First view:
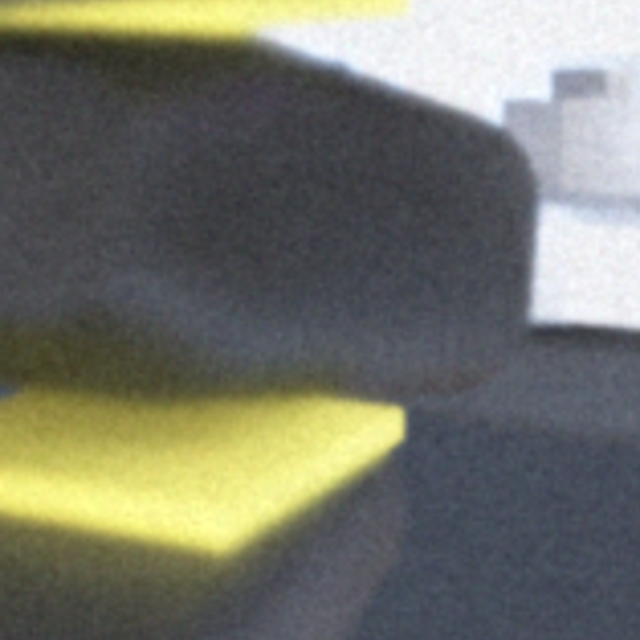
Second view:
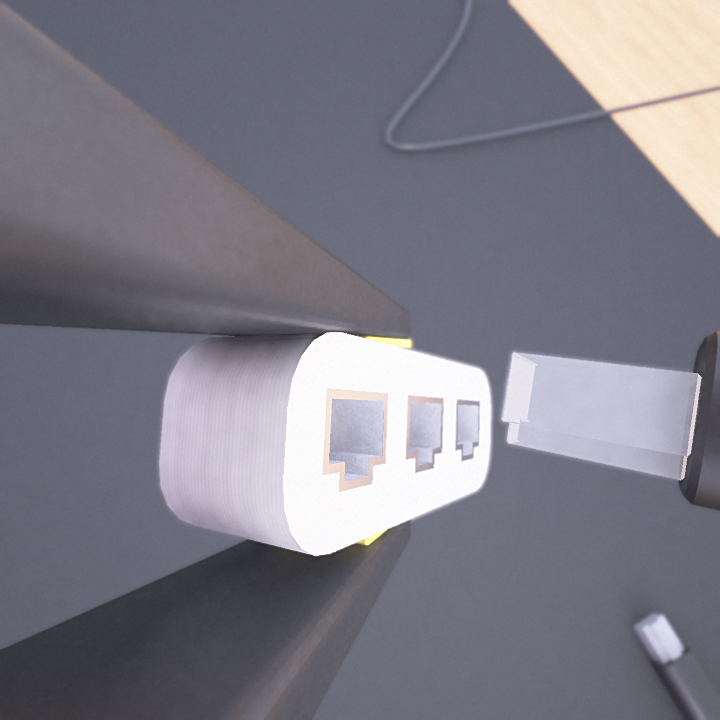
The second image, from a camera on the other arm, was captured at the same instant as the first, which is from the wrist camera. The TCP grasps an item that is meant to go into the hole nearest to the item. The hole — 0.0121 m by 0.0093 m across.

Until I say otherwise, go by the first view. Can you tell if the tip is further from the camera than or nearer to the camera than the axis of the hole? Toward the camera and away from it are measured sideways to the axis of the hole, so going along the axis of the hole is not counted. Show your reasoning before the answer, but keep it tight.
The first view: tip at [472, 257], hole at [588, 155]
The second view: tip at [519, 389], hole at [358, 429]
Let g be the gap along the axis, d the offset away from the first view's camera, and s the offset downward in the first view
s ≈ 4.6 mm
In the first view it looks 7.7 mm out along the axis: 0.27 g + 0.96 d - 0.06 s = 7.7
In the second view it looks 16.4 mm out along the axis: 0.86 g + 0.49 d - 0.17 s = 16.4
Solving: g = 18.2 mm, d = 3.2 mm
Final answer: Further
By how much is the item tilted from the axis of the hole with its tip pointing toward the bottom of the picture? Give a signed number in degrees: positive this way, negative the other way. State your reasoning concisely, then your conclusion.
Tip at [472, 257]
50 mm back along its center line: [47, 194]
If it were straight, that would be at [31, 379]
The difference has a component of 177.3 px toward the top of the picture
At about 28.09 px/mm, that's 177.3 / 28.09 = 6.3 mm
Its tail end leans asin(6.3 / 50) = 7° that way, so its tip points toward the bottom of the picture
Final answer: +7
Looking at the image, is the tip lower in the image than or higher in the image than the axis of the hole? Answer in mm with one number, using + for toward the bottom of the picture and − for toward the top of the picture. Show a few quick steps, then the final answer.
Tip at [472, 257], hole at [588, 155]
Gap along the axis ≈ 18.2 mm
Pushed straight in, it lands at [559, 233]
Its miss has a component of 69.8 px toward the bottom of the picture
Scale that way ≈ 15.23 px/mm
Offset = 69.8 / 15.23 = 4.6 mm
Final answer: +4.6
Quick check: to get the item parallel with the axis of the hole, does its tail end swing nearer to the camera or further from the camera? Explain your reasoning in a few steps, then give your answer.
Tip at [472, 257]
50 mm back along its center line: [47, 194]
If it were straight, that would be at [31, 379]
The difference has a component of 45.4 px nearer to the camera
At about 23.73 px/mm, that's 45.4 / 23.73 = 1.9 mm
Its tail end leans asin(1.9 / 50) = 2° that way, so its tip points further from the camera
Final answer: Further
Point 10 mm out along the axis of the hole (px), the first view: [546, 162]
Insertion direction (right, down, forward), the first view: [0.44, 0.06, 0.90]
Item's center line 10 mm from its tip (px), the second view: [627, 406]
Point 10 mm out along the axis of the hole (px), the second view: [437, 435]
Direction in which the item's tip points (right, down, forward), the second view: [-0.85, -0.12, 0.52]
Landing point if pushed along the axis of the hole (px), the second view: [368, 386]
